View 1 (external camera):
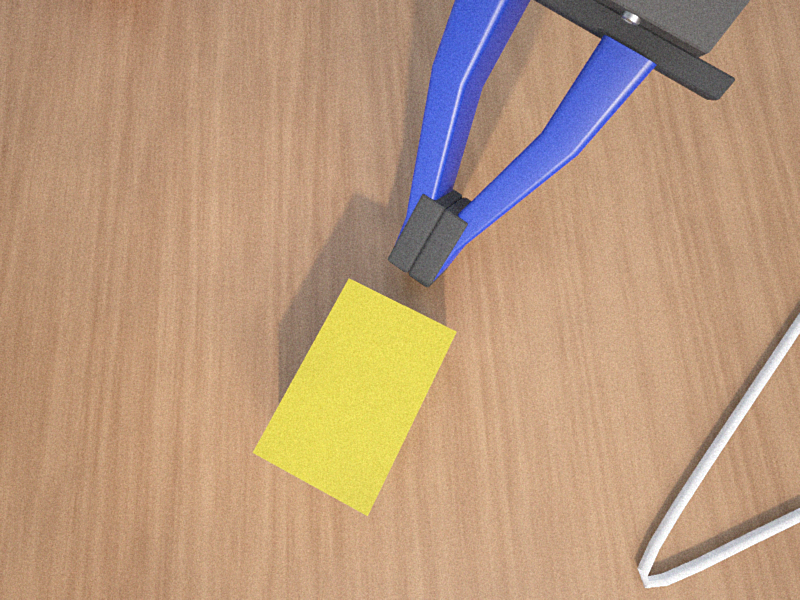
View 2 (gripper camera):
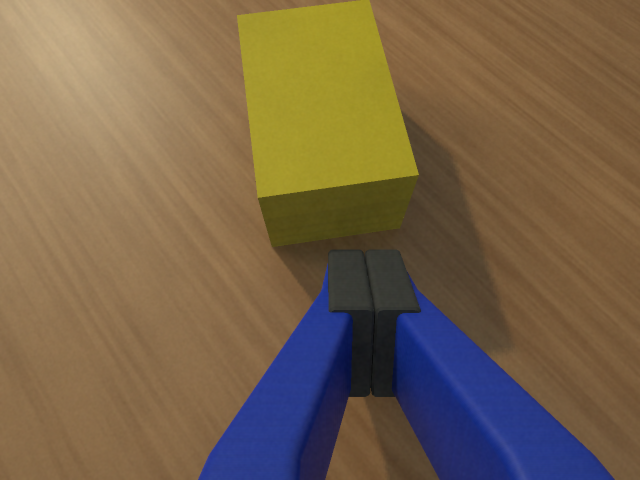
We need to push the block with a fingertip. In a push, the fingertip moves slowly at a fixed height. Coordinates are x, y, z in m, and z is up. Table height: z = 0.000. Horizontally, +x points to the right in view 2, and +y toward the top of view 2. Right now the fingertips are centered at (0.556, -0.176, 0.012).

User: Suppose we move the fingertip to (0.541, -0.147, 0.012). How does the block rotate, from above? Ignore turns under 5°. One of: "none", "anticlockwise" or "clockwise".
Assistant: clockwise
